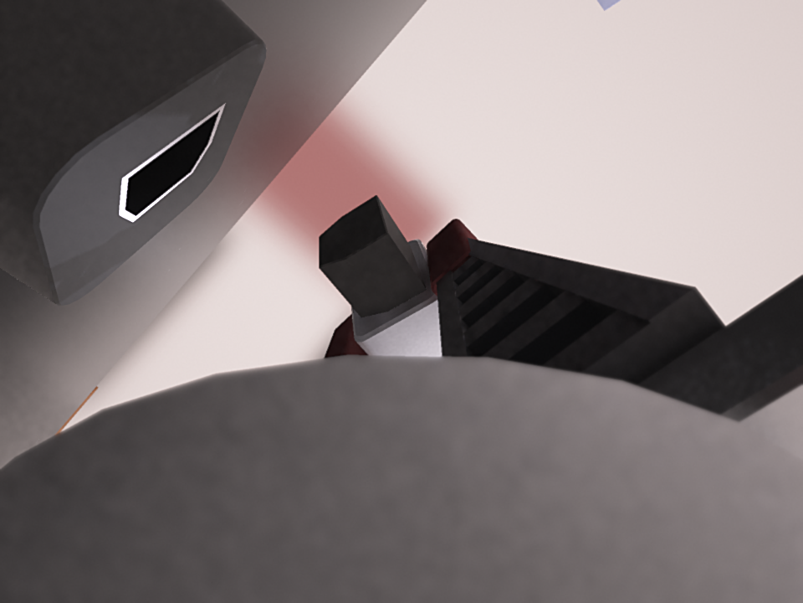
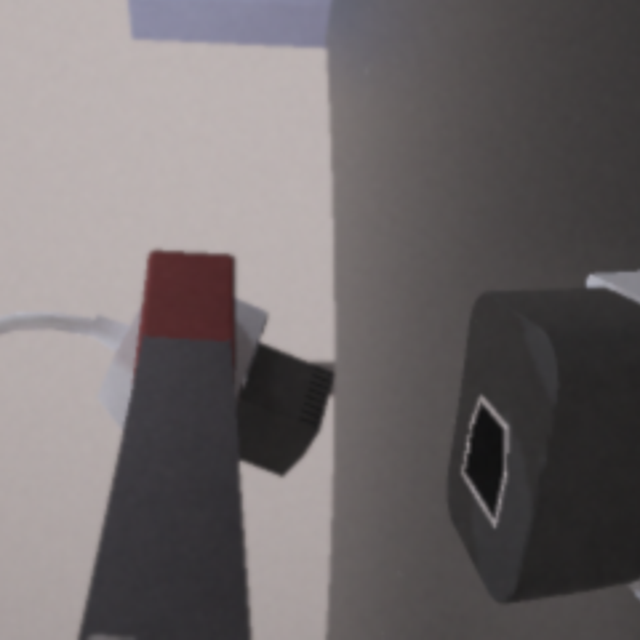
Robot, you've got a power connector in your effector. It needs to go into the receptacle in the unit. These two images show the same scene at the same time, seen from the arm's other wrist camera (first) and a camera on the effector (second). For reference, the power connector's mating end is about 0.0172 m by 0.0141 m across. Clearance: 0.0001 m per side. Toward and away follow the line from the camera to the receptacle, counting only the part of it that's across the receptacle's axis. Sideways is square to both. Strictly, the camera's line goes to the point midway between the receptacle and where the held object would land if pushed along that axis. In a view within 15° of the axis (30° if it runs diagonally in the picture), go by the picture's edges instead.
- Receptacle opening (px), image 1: (170, 169)
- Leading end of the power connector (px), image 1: (349, 231)
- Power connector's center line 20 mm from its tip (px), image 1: (402, 302)
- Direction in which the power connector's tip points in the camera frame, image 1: [-0.49, -0.66, -0.57]
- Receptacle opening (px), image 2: (486, 455)
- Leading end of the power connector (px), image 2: (312, 420)
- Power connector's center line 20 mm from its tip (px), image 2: (203, 375)
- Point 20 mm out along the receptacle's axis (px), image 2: (360, 460)
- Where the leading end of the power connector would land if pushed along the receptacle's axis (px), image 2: (462, 418)
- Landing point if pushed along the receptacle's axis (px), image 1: (229, 125)

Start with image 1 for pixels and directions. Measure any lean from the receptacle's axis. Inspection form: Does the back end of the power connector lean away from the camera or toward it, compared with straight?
The back end leans 19° away from the camera.

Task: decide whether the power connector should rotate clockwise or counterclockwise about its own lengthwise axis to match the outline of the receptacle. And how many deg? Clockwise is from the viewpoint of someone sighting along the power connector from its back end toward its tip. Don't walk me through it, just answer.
37° counterclockwise

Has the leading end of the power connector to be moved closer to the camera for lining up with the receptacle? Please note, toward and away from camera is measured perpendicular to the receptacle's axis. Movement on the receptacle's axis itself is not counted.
Yes

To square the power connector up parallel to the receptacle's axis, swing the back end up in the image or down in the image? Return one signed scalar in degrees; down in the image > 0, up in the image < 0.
-10

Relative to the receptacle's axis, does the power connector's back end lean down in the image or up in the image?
Down

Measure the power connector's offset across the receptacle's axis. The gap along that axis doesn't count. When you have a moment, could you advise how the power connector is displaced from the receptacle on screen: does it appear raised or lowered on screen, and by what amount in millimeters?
Raised, 11.2 mm

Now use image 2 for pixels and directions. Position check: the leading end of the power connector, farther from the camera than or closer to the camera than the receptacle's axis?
Farther
